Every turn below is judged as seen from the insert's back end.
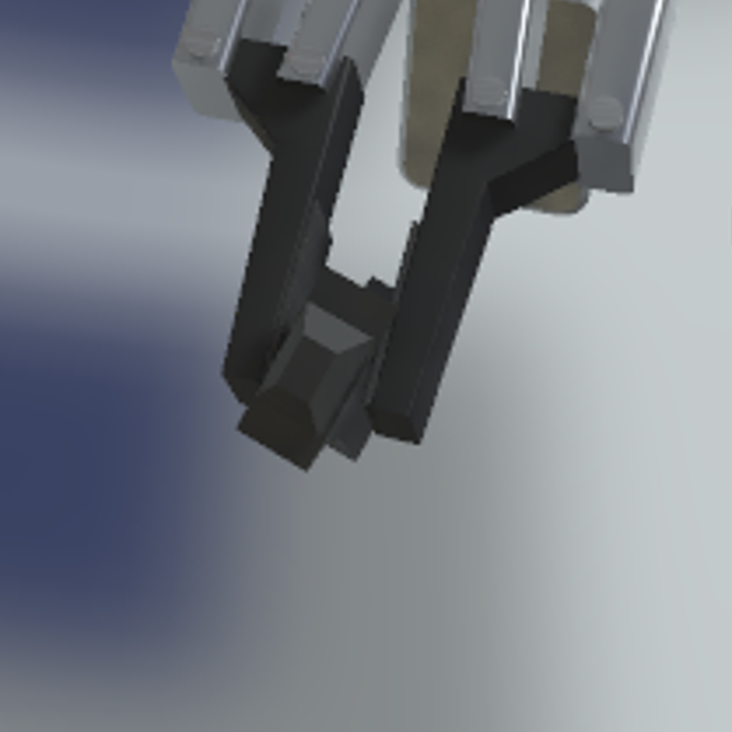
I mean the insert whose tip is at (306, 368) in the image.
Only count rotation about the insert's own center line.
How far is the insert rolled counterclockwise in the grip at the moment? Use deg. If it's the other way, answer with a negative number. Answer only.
18
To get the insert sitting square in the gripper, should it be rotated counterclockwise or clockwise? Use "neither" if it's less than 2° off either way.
clockwise
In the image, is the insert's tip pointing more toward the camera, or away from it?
toward
